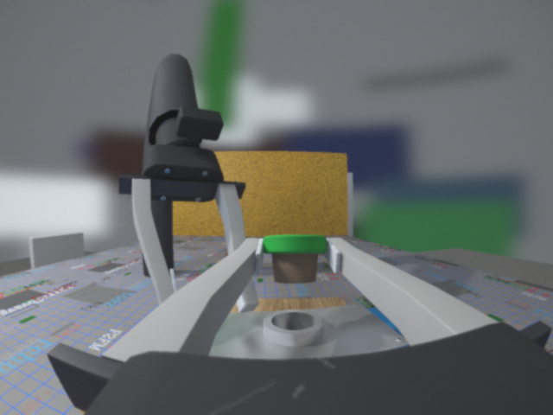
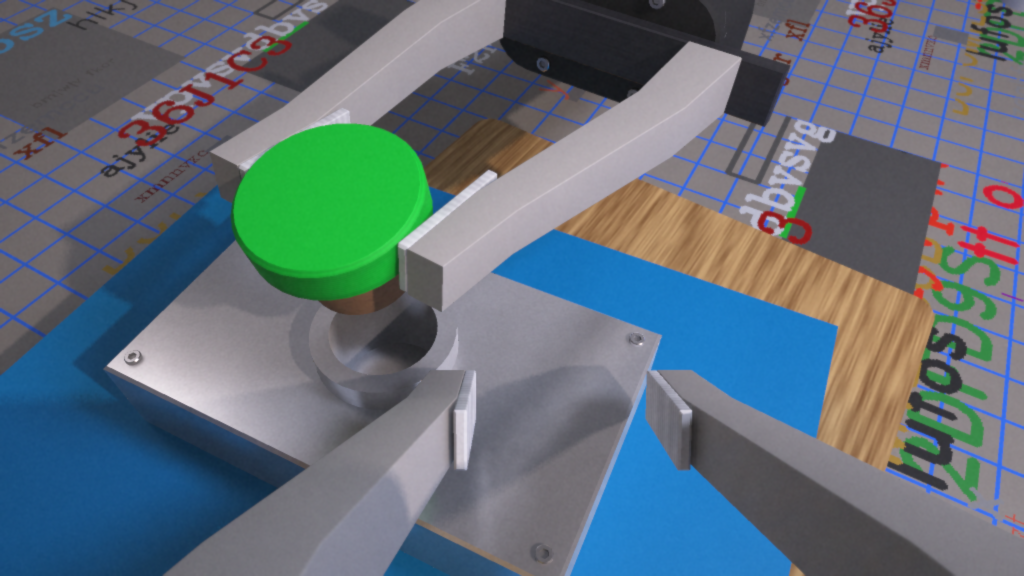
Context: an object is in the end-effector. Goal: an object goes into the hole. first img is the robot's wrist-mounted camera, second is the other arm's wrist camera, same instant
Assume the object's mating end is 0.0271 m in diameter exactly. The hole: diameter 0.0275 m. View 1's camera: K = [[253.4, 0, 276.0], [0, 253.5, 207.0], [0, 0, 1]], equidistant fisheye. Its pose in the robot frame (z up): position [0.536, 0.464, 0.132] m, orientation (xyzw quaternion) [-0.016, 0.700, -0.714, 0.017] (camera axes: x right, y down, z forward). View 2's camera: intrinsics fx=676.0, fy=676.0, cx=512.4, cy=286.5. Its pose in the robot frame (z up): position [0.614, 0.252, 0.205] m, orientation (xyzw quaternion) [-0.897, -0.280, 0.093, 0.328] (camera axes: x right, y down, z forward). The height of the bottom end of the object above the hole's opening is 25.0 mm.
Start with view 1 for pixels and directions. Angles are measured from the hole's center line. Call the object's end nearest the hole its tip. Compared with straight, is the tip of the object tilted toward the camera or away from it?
The tip is tilted 9.8° toward the camera.

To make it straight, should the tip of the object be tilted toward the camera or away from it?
The tip should be tilted 9.8° away from the camera.

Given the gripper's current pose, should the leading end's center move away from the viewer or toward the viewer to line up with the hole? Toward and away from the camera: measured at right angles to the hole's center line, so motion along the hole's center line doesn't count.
toward

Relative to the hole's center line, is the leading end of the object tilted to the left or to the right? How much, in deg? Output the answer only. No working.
right, 0.8°

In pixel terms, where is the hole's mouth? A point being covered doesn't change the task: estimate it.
(293, 320)

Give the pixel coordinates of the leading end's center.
(295, 281)

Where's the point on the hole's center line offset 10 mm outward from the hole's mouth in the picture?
(294, 305)

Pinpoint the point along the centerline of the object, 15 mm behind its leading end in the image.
(294, 256)

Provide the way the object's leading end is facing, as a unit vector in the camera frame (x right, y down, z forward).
[0.00, 0.98, -0.19]

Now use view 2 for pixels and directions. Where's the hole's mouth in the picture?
(383, 329)

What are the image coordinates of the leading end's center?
(363, 267)

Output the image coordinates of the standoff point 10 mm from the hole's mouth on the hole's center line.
(378, 304)

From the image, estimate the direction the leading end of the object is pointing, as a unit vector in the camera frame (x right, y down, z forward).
[0.07, 0.52, 0.85]

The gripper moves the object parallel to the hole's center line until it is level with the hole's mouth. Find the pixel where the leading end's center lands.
(378, 332)

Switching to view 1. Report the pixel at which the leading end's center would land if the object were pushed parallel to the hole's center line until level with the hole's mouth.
(294, 319)

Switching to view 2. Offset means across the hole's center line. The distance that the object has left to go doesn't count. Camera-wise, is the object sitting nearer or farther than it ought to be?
nearer

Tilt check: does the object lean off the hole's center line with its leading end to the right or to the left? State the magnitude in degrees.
right, 7.3°
